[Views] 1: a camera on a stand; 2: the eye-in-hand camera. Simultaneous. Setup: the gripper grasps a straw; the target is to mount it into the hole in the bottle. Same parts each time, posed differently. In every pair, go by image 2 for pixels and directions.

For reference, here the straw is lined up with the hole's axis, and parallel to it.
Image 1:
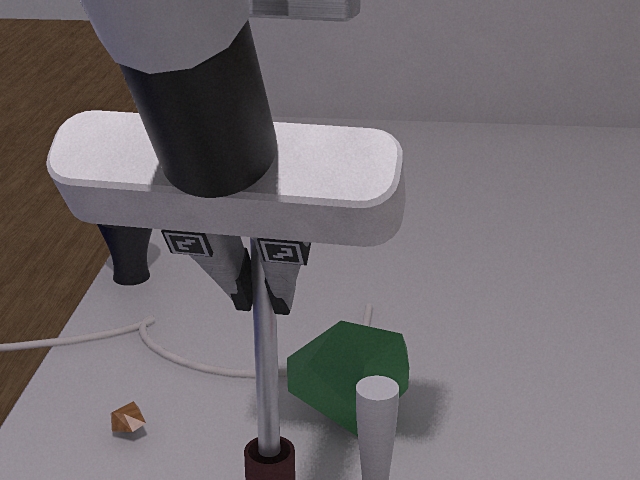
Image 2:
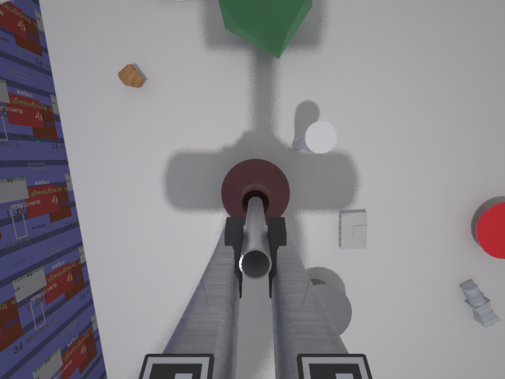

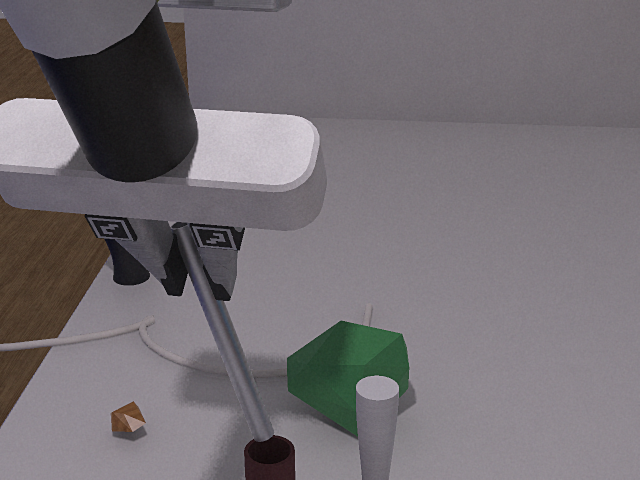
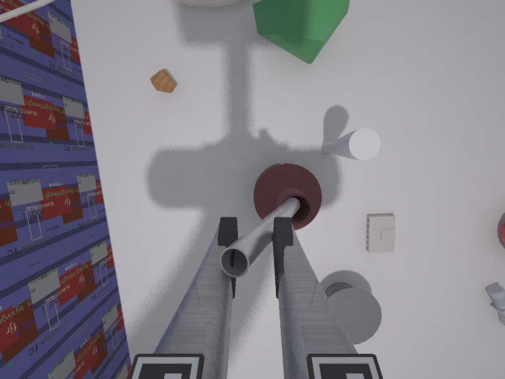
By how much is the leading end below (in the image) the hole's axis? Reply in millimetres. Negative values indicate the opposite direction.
-4
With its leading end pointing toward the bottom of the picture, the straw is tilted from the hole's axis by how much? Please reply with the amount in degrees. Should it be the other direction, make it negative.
0
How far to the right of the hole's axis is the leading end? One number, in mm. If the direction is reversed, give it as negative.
-4
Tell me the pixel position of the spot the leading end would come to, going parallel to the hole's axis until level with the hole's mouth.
(291, 203)

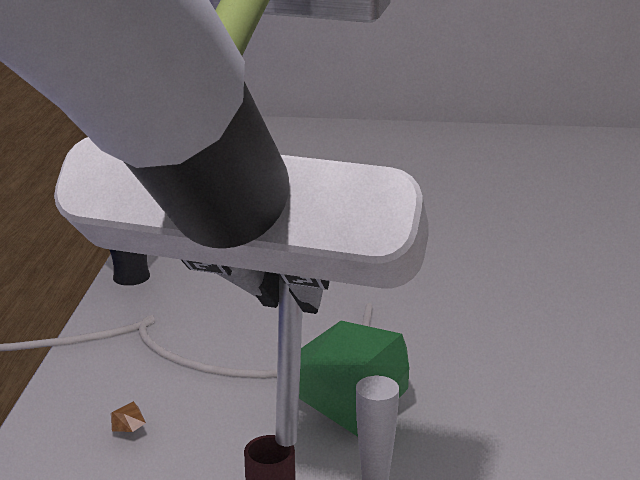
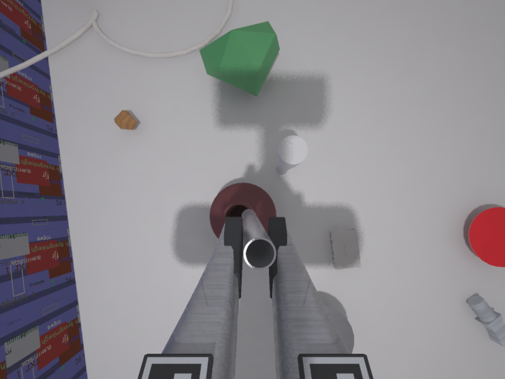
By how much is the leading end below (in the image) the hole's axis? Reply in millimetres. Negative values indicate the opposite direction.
-2
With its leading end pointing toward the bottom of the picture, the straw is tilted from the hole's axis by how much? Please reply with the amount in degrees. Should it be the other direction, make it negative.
-4
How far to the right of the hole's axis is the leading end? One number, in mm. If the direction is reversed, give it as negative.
8
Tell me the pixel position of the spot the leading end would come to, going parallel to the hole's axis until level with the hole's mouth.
(249, 215)

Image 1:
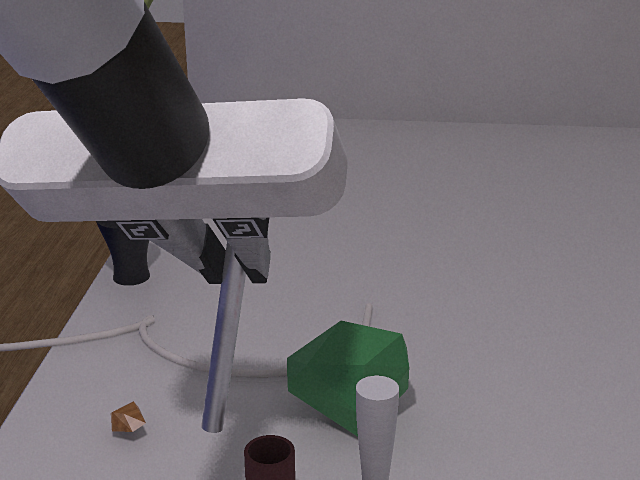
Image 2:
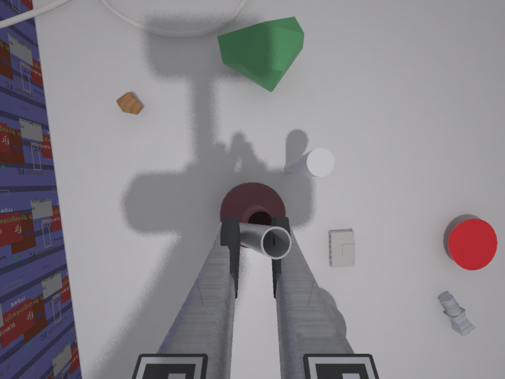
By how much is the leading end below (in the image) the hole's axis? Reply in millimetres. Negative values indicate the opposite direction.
1
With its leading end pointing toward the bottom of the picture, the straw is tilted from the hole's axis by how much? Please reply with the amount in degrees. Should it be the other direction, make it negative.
7
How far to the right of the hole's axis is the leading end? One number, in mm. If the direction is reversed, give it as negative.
-27
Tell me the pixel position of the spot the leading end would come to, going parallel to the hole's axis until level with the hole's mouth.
(225, 225)

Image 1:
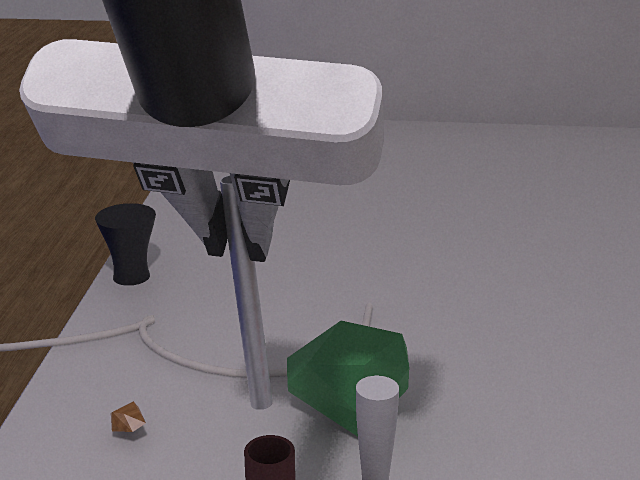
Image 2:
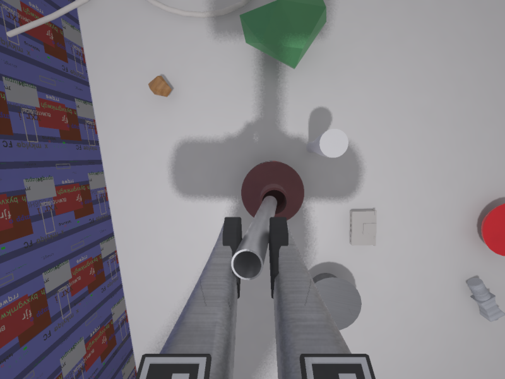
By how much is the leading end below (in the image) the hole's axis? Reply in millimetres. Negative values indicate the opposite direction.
-4
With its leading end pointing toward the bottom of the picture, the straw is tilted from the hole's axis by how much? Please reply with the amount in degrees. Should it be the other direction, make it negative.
0
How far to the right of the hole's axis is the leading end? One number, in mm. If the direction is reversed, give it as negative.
-4
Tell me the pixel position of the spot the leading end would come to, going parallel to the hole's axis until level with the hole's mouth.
(269, 197)
